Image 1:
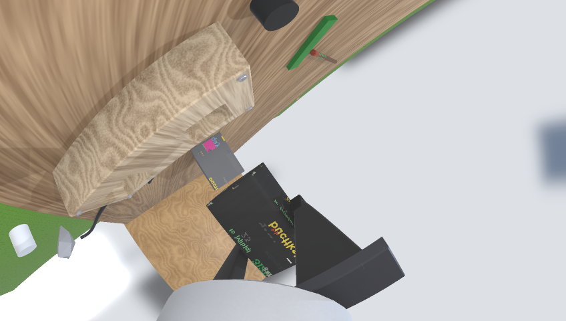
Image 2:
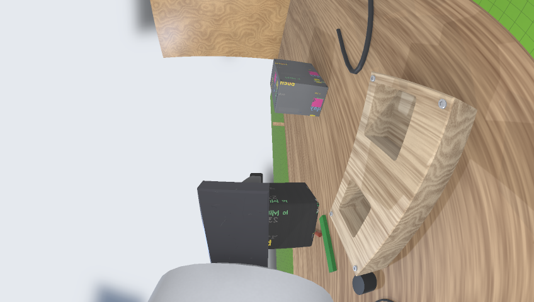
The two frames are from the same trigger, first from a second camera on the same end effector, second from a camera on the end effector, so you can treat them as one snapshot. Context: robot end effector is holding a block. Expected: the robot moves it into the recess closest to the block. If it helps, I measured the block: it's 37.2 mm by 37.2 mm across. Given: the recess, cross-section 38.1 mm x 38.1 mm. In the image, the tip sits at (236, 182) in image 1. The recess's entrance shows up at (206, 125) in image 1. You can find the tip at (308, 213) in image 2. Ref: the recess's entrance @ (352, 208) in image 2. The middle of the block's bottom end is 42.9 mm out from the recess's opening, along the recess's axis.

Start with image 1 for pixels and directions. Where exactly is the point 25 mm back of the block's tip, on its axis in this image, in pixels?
(258, 213)

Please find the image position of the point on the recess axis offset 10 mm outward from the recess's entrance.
(213, 137)

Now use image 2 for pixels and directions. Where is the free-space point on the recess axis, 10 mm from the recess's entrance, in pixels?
(342, 209)

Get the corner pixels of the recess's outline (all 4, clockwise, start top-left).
(351, 176), (372, 206), (353, 239), (338, 208)

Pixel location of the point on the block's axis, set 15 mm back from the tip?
(288, 214)

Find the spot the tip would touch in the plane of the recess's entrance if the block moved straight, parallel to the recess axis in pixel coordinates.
(356, 209)

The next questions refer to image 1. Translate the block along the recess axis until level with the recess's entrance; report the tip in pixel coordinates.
(201, 127)

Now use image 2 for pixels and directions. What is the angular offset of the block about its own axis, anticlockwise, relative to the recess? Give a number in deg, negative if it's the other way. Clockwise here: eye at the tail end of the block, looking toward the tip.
14

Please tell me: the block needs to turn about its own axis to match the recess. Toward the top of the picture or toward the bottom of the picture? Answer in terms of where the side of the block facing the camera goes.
down

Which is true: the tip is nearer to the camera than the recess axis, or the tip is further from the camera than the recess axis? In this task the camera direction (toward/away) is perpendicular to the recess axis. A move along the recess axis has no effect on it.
nearer

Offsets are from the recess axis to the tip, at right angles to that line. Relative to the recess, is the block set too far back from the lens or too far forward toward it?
Too far forward toward the lens, 5.5 mm.

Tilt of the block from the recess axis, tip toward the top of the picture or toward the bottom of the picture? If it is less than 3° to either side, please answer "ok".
ok

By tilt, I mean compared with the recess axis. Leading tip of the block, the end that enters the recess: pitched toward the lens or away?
Toward the lens

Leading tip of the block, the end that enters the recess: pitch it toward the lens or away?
Away

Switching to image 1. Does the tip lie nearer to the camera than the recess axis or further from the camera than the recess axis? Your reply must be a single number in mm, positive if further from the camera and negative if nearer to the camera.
-4.5

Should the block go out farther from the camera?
Yes

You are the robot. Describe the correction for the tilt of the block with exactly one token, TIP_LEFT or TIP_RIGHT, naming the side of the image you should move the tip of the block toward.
TIP_RIGHT

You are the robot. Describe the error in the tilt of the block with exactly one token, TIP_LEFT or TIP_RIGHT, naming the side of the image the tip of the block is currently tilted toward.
TIP_LEFT
